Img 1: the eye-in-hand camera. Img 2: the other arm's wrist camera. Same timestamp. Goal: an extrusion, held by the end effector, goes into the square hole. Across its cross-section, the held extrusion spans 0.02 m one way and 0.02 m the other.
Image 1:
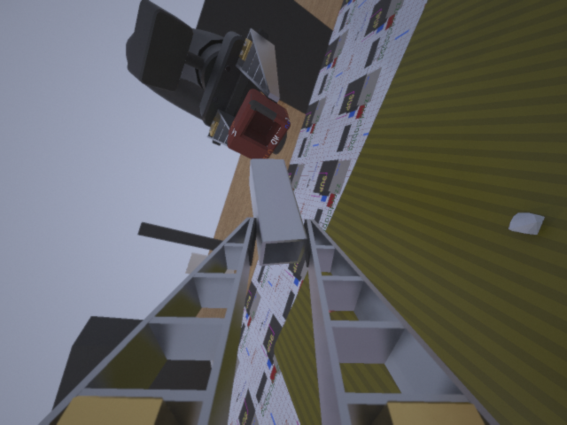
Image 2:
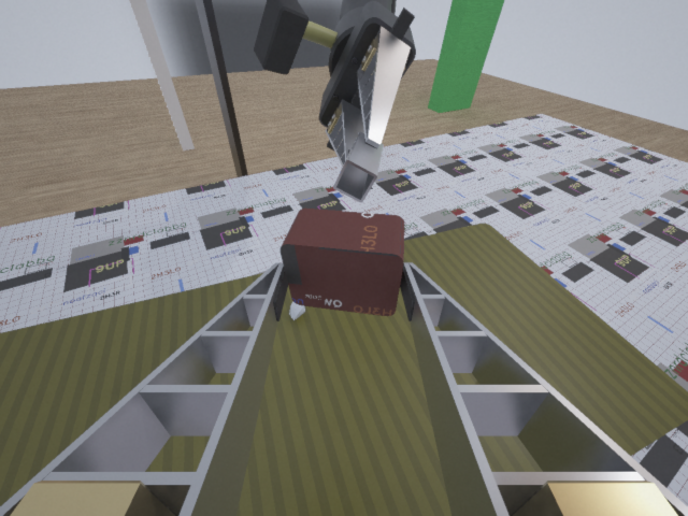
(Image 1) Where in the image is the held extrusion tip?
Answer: (266, 172)
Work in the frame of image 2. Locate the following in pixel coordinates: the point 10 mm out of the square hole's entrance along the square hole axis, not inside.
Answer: (342, 228)
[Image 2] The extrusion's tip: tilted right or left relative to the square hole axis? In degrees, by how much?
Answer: 1.2° left
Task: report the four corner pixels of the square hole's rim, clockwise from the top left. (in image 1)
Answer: (256, 111), (281, 126), (267, 148), (243, 135)
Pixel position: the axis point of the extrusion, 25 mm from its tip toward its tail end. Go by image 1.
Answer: (272, 202)
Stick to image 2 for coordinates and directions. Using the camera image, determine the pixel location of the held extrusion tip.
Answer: (354, 182)
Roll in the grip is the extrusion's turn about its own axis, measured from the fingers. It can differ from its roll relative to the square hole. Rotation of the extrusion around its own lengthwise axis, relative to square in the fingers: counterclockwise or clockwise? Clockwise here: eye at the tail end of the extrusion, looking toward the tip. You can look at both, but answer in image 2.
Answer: Clockwise
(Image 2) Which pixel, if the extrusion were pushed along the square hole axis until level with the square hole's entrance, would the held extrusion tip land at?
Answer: (337, 241)
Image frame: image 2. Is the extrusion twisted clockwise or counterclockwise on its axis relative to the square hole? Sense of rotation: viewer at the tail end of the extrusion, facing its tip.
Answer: Counterclockwise
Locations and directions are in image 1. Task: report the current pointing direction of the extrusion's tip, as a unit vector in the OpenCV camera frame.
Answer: [-0.18, -0.74, 0.65]
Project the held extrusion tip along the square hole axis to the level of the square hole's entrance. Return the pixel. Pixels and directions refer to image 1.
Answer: (262, 130)
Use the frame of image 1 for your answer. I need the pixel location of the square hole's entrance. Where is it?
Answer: (262, 131)
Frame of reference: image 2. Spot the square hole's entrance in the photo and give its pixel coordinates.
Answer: (338, 241)
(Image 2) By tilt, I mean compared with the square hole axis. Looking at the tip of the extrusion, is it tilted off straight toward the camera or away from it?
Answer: Toward
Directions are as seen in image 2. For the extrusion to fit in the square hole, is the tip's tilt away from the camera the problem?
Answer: No
